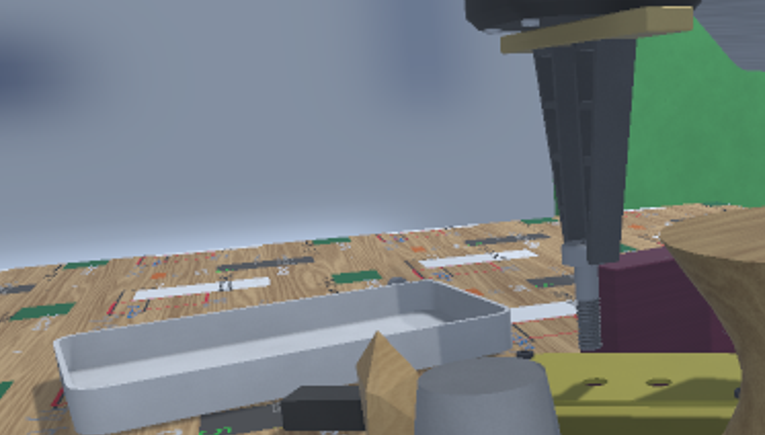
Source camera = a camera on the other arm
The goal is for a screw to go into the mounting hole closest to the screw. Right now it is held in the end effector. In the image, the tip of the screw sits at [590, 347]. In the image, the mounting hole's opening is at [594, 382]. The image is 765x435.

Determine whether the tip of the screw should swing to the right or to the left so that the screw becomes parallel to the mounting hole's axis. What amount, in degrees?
0°
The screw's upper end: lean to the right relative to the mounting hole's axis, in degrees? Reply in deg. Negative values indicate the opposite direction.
0
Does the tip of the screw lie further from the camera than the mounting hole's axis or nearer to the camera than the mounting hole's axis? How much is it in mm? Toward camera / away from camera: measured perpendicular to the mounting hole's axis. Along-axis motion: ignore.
Hard to tell from this view: somewhere between 2.0 mm nearer and 8.0 mm further. A closer look or another angle would help.
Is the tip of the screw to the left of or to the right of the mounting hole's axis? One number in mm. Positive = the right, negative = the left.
-0.9
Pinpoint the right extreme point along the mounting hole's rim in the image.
[608, 381]
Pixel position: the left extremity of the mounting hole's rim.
[581, 382]
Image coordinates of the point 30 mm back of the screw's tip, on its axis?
[585, 257]
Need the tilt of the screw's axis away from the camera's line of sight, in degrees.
74°
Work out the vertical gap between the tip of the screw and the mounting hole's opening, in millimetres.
11.0 mm
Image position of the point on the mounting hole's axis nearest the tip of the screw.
[593, 349]
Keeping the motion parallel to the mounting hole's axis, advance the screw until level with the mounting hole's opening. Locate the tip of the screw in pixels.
[591, 379]
